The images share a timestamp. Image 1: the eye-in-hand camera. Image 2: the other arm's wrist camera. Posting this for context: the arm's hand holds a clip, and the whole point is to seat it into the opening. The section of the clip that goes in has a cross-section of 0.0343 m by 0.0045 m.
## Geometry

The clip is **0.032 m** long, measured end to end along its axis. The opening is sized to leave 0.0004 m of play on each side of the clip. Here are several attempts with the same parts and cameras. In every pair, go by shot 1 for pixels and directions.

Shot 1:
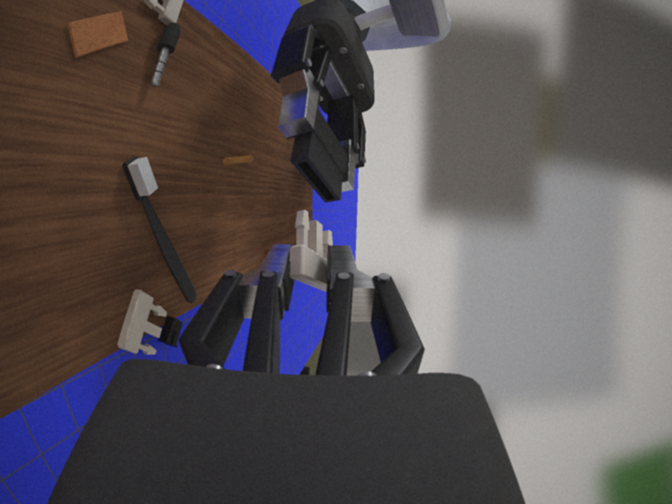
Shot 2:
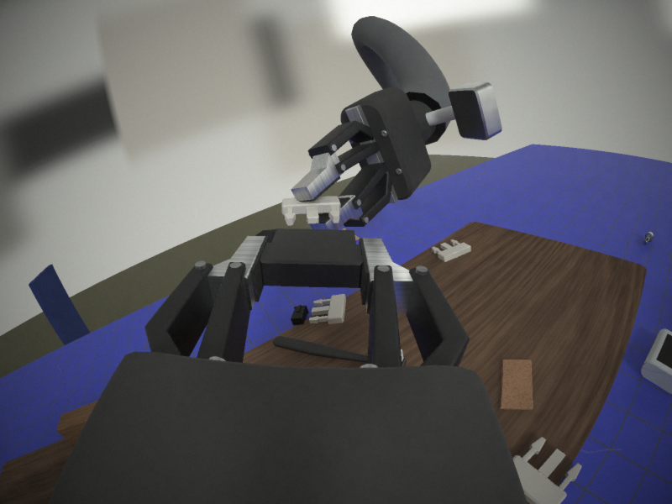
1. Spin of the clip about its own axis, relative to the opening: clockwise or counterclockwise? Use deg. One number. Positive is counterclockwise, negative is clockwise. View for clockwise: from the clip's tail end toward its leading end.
-1.3

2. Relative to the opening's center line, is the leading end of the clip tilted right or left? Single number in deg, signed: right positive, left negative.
-5.3

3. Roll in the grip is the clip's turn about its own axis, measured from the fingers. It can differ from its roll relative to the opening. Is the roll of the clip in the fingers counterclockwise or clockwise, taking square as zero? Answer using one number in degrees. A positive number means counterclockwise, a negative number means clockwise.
24.1

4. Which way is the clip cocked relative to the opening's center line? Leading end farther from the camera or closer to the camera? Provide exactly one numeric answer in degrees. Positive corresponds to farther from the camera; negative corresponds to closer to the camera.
-5.2

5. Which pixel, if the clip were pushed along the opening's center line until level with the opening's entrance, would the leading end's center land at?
(319, 185)

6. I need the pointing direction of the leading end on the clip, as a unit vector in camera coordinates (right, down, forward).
[-0.02, -0.95, 0.31]

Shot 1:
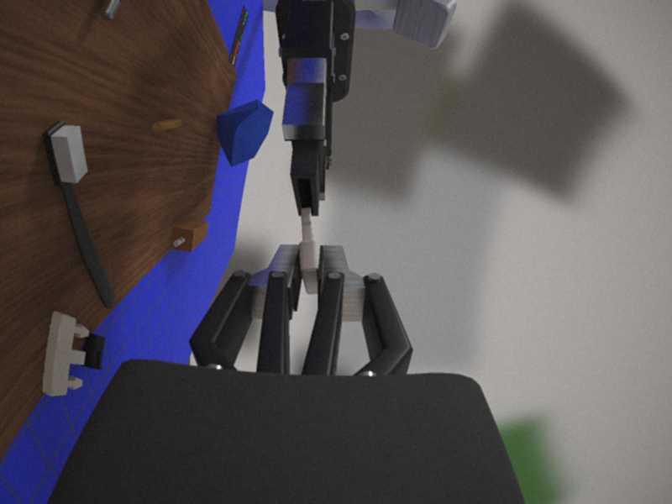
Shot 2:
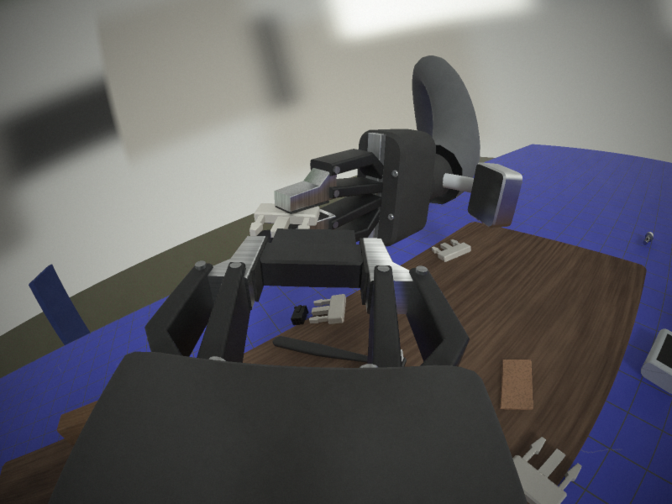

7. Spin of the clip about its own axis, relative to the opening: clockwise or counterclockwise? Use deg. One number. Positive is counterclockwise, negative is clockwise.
0.0

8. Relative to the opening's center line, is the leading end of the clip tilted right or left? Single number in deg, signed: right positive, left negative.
-5.6

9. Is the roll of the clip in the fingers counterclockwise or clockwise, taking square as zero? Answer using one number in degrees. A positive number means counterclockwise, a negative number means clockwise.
0.3

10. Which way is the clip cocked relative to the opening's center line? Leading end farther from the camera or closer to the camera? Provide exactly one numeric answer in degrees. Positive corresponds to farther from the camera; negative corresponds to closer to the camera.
6.3

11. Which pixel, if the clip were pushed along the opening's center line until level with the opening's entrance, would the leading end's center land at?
(307, 217)

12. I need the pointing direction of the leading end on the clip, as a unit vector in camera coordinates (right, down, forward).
[-0.09, -0.92, 0.38]

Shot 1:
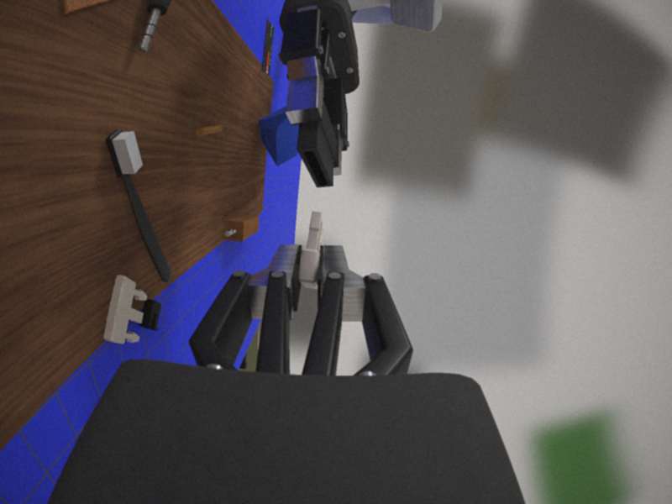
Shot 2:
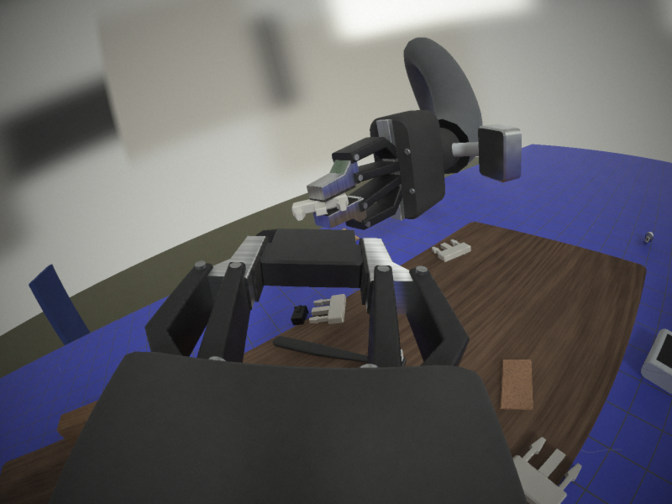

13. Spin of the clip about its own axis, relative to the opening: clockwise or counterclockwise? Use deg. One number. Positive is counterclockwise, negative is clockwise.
-12.6

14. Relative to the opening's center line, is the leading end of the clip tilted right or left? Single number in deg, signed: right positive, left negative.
6.4

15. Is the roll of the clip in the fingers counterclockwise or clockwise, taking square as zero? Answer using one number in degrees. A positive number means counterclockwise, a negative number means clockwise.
0.4

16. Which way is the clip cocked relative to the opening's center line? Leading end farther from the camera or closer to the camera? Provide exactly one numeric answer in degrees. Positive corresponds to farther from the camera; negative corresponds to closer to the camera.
-6.5

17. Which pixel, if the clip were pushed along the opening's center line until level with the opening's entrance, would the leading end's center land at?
(320, 167)

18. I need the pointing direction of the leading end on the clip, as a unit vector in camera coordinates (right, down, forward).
[0.13, -0.97, 0.19]

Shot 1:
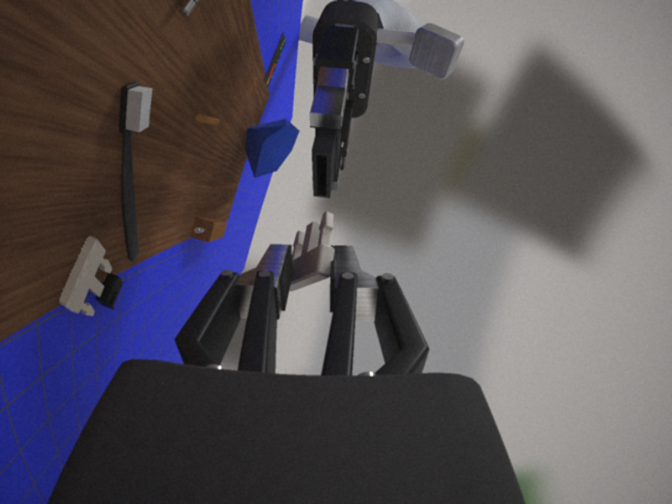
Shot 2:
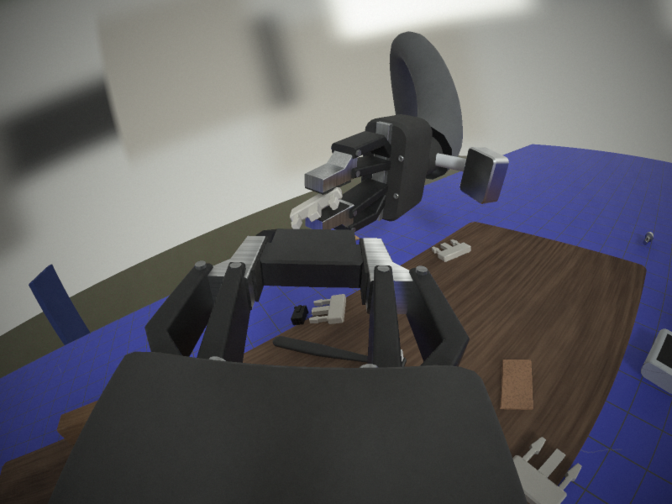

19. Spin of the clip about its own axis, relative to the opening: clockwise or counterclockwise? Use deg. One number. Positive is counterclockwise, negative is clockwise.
-31.6

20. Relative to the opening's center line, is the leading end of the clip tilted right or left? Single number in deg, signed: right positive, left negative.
0.2

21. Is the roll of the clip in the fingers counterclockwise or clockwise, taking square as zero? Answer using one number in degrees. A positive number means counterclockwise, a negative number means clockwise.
-31.9

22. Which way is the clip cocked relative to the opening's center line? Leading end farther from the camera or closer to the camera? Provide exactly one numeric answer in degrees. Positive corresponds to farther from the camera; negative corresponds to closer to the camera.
-1.0

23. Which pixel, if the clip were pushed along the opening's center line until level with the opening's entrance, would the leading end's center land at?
(321, 179)

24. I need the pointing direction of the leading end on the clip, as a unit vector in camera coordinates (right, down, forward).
[0.13, -0.91, 0.40]

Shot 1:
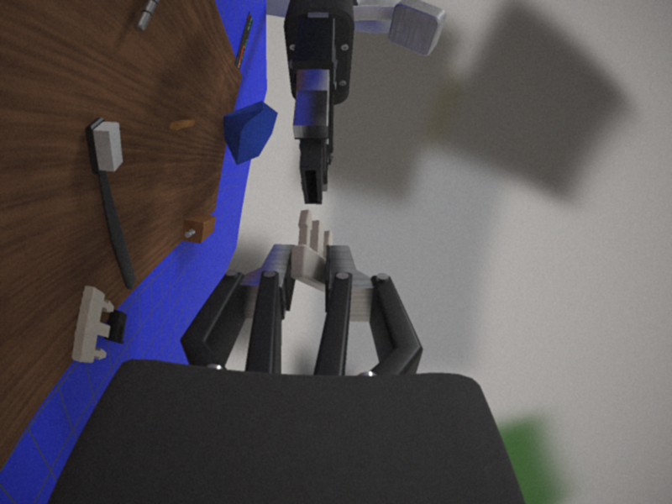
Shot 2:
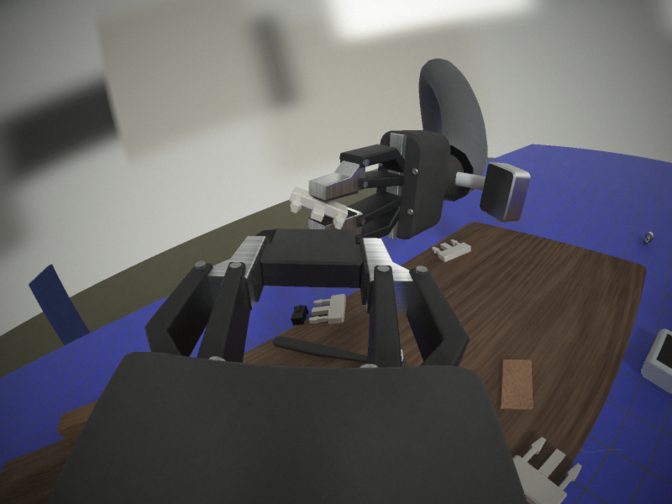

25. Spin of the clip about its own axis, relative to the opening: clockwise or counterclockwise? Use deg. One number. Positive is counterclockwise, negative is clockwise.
21.0

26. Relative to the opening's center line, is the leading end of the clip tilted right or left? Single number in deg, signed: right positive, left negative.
1.2

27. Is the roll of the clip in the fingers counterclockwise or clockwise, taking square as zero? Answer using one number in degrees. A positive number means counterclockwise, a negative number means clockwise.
21.0

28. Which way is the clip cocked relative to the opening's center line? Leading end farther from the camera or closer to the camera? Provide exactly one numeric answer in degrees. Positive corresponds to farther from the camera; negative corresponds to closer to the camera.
-0.1

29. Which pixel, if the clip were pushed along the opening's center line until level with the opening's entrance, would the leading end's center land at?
(319, 188)

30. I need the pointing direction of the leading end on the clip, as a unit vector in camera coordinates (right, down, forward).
[0.03, -0.96, 0.29]
